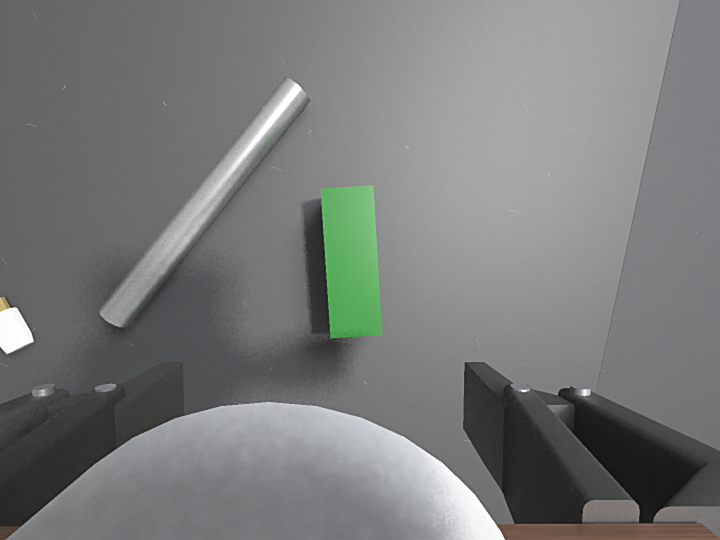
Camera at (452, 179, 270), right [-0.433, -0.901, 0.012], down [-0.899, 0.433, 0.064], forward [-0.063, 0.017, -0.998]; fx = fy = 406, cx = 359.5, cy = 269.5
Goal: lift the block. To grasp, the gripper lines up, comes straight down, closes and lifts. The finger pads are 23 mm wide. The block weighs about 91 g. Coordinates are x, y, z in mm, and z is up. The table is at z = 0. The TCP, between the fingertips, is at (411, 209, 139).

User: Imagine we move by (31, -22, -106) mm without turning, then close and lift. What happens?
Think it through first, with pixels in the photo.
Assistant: Open fingertips: (270, 265) and (428, 266)
Their height above the table: 34 mm
Way in: clear.
The fingers overlap it by 7 mm from their tips.
Width at the pads: 30 mm
Once gripped, the pads press on it head-on.
Weight: about 91 g
Center of mass: (352, 261), 3 mm horizontally from the middle of where it's gripped
The pads can hold that.
Answer: It's held firmly, and lifts cleanly.

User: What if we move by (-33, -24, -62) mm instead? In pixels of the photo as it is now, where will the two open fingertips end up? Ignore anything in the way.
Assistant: (313, 387) and (502, 387)

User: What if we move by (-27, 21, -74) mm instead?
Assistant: (231, 406) and (409, 405)

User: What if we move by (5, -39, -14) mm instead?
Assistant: (291, 323) and (546, 323)

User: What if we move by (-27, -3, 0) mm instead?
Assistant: (229, 462) and (505, 462)
